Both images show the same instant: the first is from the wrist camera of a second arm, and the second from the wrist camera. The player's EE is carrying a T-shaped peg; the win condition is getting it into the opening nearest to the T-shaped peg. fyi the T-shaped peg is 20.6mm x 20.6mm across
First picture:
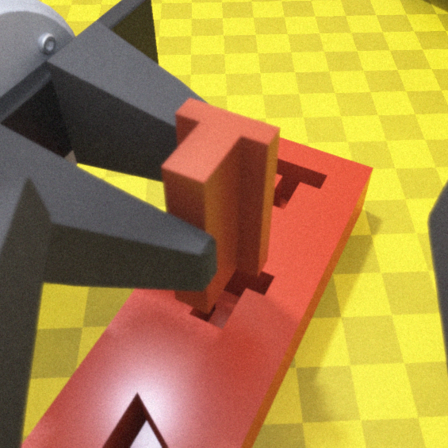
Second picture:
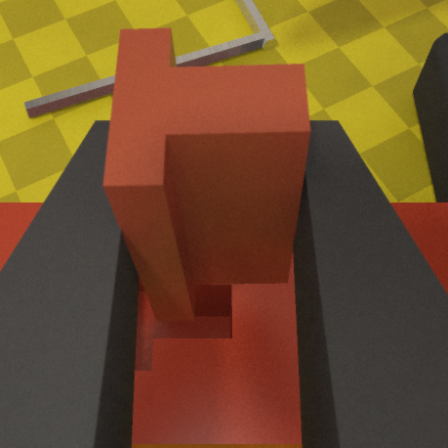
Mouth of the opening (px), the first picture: (224, 290)
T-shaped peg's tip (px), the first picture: (212, 274)
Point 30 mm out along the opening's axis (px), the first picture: (222, 224)
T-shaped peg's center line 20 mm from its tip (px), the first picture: (211, 220)
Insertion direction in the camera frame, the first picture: [-0.01, 0.65, 0.76]
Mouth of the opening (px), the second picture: (174, 310)
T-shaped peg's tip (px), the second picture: (222, 258)
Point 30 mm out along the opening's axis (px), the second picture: (162, 246)
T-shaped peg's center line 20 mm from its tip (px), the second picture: (218, 200)
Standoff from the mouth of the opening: 2.12 cm
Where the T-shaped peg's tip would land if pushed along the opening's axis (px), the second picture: (222, 301)
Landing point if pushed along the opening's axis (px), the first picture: (214, 318)
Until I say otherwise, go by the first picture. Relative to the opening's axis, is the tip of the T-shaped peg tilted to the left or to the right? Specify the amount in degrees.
1.1° left
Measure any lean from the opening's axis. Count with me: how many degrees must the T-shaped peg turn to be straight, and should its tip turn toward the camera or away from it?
2.1 degrees, away from the camera.
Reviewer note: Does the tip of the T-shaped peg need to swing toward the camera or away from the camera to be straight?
The tip needs to swing 2.1° away from the camera.
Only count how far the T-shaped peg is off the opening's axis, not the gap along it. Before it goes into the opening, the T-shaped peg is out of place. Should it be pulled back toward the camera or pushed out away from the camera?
Pushed out
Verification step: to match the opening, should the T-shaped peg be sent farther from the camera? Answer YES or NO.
YES
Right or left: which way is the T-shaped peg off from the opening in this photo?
It's off to the left.
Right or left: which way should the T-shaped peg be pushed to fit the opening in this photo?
It should be pushed to the right.
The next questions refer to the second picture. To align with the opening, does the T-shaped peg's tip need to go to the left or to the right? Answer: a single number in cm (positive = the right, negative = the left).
-0.93
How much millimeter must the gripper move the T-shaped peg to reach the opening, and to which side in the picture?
9.3 mm to the left
